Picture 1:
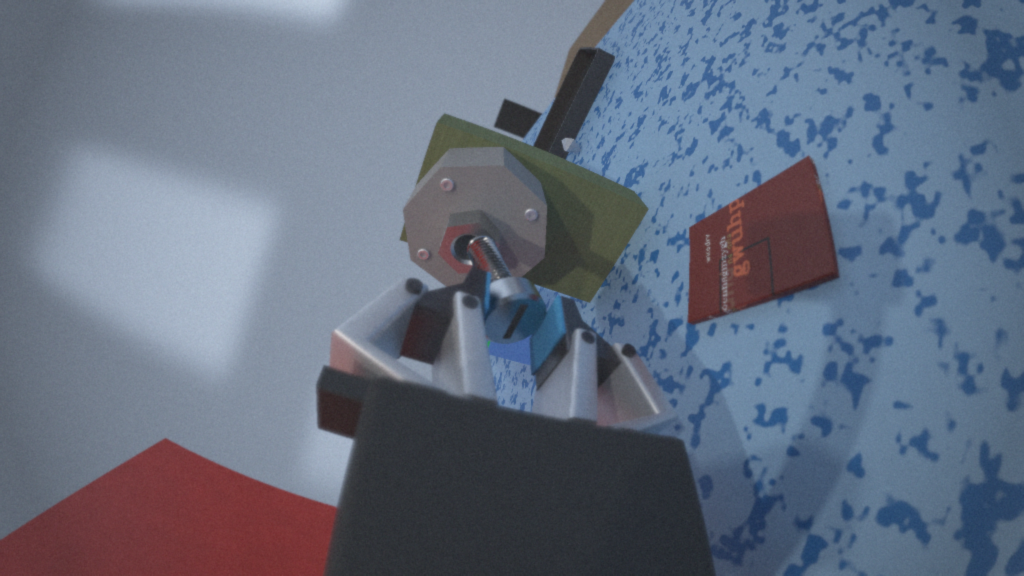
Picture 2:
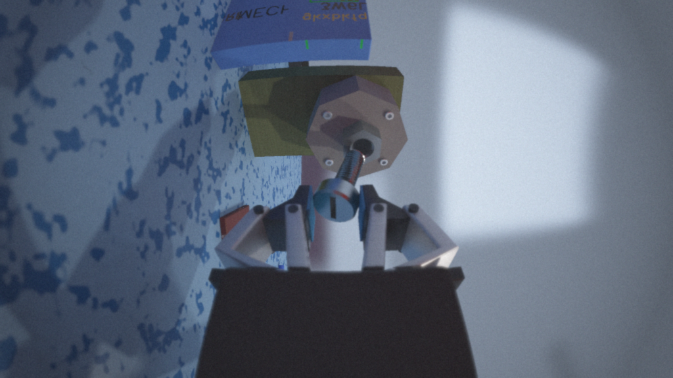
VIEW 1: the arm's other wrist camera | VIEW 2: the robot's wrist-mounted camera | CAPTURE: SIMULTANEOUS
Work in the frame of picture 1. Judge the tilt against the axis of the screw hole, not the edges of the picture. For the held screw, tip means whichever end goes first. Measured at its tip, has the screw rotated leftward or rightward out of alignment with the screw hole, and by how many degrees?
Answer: Leftward, 17.5°

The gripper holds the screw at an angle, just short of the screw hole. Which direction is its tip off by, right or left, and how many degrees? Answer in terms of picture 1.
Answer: Left, 17.5 degrees

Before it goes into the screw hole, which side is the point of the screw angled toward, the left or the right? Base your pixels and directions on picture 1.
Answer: It's angled toward the left.

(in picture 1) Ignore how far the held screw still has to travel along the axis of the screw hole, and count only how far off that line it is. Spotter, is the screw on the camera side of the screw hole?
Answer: Yes

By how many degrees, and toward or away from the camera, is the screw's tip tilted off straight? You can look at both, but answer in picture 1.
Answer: 3.6 degrees, toward the camera.

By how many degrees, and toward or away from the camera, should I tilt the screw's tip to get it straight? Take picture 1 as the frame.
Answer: 3.6 degrees, away from the camera.

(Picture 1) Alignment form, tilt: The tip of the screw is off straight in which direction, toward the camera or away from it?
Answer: The tip is off straight by 3.6° toward the camera.

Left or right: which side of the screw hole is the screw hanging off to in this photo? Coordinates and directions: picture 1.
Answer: right
